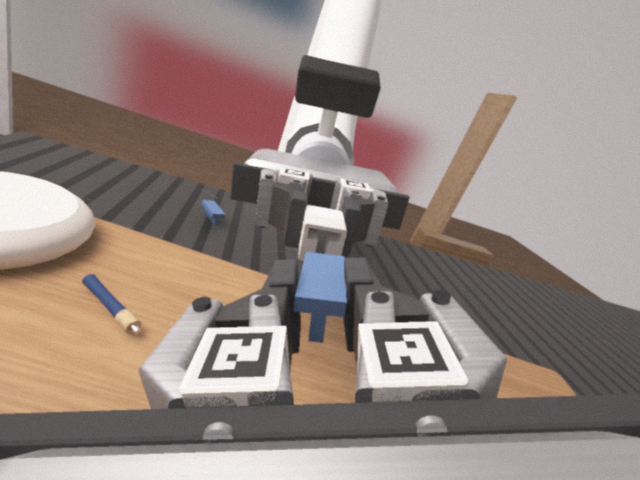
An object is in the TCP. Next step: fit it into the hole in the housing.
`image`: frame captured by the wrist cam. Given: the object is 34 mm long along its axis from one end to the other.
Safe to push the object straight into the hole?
No. Swing the object's rear end 3° right and 4° away from the camera, pivoting on its leading end. Twist it 5° clockwise, as seen from its rear end. Then guide it straight in.
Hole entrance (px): [322, 245]
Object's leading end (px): [323, 271]
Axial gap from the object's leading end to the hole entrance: 23.8 mm
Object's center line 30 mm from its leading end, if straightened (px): [325, 320]
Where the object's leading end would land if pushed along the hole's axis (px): [322, 245]
